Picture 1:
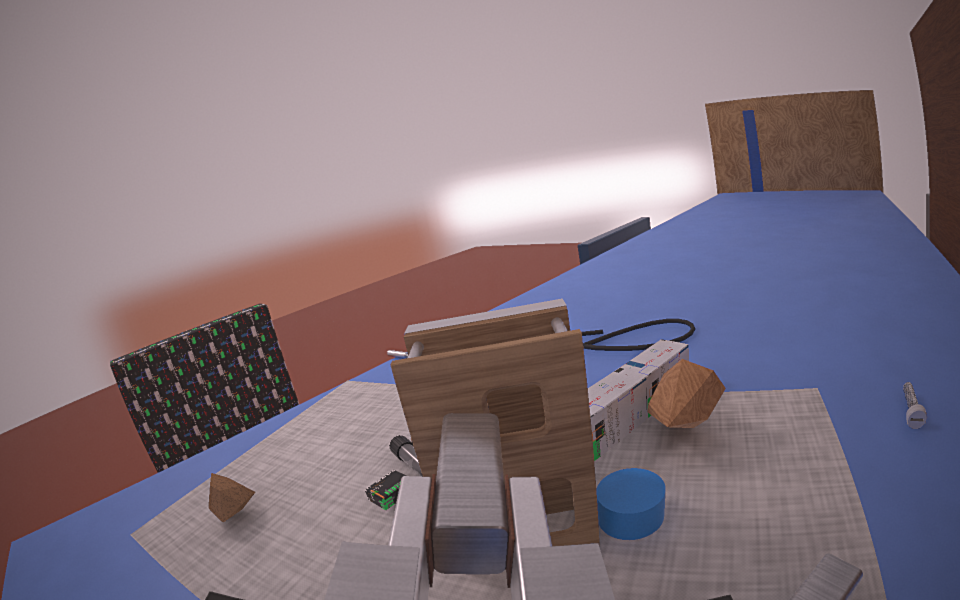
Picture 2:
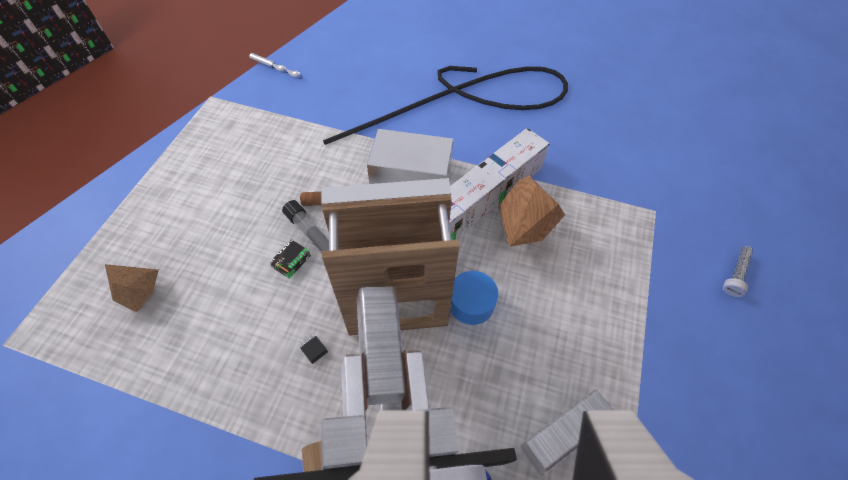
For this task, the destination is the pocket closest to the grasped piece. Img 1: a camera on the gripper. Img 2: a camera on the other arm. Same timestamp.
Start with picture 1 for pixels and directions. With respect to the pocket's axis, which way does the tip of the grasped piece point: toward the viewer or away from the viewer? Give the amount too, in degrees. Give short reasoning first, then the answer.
Tip at (470, 435)
50 mm back along its center line: (470, 529)
If it were straight, that would be at (465, 526)
The difference has a component of 3.3 px away from the viewer
At about 2.41 px/mm, that's 3.3 / 2.41 = 1.4 mm
Its back end leans asin(1.4 / 50) = 2° that way, so its tip points toward the viewer
=> Toward, 2°
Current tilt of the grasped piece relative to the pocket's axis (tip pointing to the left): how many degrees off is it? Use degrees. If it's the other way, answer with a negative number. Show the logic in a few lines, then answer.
Tip at (470, 435)
50 mm back along its center line: (470, 529)
If it were straight, that would be at (465, 526)
The difference has a component of 4.3 px to the right
At about 3.48 px/mm, that's 4.3 / 3.48 = 1.2 mm
Its back end leans asin(1.2 / 50) = 1° that way, so its tip points to the left
=> 1
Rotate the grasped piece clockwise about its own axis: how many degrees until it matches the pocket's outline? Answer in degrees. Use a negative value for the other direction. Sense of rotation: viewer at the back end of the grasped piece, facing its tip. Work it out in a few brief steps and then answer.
Across its tip, its midline runs from (444, 435) to (496, 436)
Matched to the pocket, that would run from (445, 439) to (496, 431)
So it's rolled about 11° clockwise
=> -11
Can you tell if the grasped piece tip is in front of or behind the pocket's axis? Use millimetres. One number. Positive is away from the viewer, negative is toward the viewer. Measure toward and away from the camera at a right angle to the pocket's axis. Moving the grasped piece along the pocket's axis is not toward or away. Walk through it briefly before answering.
Picture 1: tip at (470, 435), pocket at (517, 413)
Picture 2: tip at (375, 294), pocket at (406, 276)
Let g be the gap along the axis, d the offset away from picture 1's camera, and s the offset to the right in picture 1
s ≈ -18.2 mm
In picture 1 it looks 6.3 mm out along the axis: 0.5 g + 0.86 d + 0.09 s = 6.3
In picture 2 it looks 8.3 mm out along the axis: 0.89 g + 0.46 d + 0.08 s = 8.3
Solving: g = 8.9 mm, d = 4.1 mm
=> 4.1
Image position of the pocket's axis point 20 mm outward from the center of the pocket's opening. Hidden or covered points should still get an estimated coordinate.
(520, 441)
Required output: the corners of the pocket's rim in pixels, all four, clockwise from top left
(484, 394), (540, 385), (547, 431), (494, 440)
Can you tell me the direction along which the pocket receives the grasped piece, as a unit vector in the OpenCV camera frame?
[0.01, -0.26, 0.96]
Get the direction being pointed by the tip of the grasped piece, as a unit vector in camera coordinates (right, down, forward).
[-0.01, -0.29, 0.96]
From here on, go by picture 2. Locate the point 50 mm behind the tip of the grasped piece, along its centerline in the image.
(383, 381)
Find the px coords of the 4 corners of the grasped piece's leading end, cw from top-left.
(360, 286), (395, 286), (390, 300), (356, 301)
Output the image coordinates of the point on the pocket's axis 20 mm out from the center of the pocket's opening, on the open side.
(409, 307)
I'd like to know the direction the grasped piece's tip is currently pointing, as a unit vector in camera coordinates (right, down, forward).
[-0.13, -0.86, 0.50]
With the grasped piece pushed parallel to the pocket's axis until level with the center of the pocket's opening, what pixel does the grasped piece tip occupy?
(375, 280)
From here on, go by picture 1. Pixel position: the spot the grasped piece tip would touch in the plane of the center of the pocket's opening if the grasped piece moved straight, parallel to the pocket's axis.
(471, 424)
